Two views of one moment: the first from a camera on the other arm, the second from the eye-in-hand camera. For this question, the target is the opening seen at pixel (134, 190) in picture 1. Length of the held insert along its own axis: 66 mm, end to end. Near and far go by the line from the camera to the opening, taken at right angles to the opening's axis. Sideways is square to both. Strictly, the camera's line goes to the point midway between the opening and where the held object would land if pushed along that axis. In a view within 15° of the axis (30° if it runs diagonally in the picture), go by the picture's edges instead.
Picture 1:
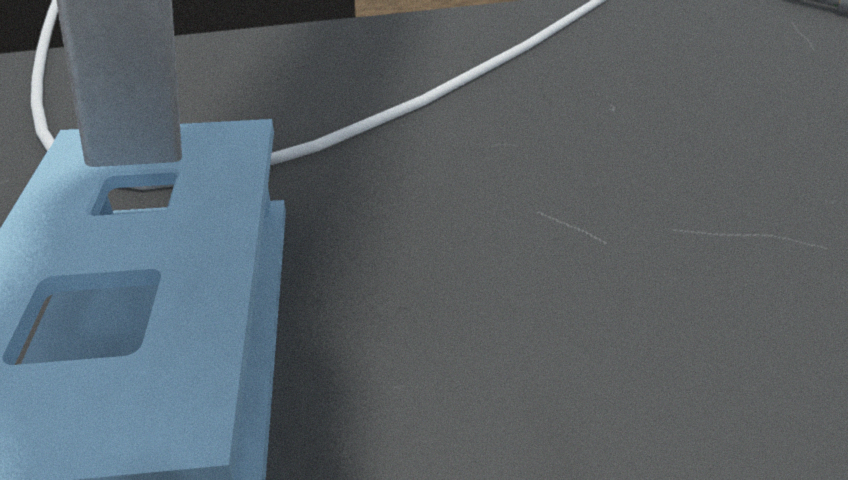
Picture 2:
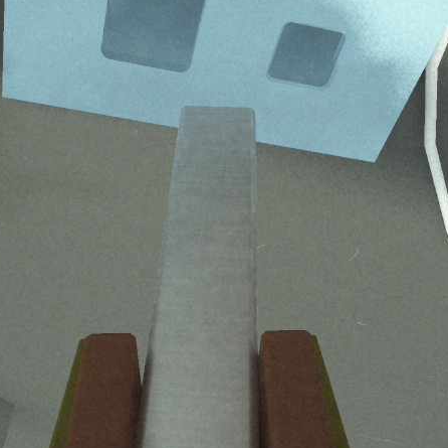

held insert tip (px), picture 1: (132, 139)
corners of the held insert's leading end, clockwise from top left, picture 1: (83, 118), (174, 115), (183, 161), (84, 167)
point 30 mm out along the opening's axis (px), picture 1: (94, 61)
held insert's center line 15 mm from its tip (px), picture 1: (123, 61)
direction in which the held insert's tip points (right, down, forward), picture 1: [-0.16, 0.76, 0.63]
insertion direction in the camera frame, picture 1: [0.00, 0.79, 0.61]
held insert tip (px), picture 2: (217, 133)
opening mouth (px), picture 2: (306, 57)
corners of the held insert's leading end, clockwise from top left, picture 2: (180, 105), (255, 107), (252, 158), (183, 156)
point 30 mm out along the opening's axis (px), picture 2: (333, 129)
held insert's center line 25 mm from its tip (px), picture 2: (211, 232)
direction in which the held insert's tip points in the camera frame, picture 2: [0.06, -0.67, 0.74]
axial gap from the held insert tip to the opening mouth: 24.2 mm
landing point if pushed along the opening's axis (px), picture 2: (214, 75)
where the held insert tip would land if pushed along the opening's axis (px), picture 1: (163, 247)
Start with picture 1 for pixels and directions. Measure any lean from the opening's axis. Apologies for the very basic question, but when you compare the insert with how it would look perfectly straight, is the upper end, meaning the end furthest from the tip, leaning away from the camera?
No
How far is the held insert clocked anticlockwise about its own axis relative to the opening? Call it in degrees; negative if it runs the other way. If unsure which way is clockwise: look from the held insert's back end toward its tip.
14
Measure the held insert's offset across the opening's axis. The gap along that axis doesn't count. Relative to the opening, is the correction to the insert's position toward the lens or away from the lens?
Away from the lens
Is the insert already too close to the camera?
Yes
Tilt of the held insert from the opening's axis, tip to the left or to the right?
left
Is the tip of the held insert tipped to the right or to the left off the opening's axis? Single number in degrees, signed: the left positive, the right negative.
8
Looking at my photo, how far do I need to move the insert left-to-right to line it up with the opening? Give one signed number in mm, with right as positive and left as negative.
-2.4 mm
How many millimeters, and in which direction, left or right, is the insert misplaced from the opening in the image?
2.4 mm, right
